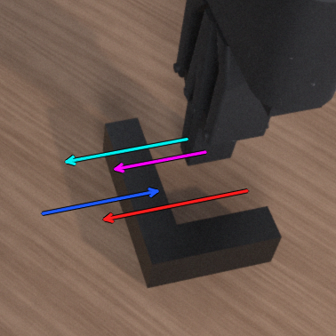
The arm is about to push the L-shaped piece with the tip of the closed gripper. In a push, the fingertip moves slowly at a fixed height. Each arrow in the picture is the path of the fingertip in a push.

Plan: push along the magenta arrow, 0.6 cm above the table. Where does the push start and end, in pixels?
From (205, 152) to (115, 169)

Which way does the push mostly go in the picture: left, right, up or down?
left

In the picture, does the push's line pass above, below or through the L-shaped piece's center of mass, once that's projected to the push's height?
Above it

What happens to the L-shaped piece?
It slides, and turns counterclockwise by about 30° (seen from above).
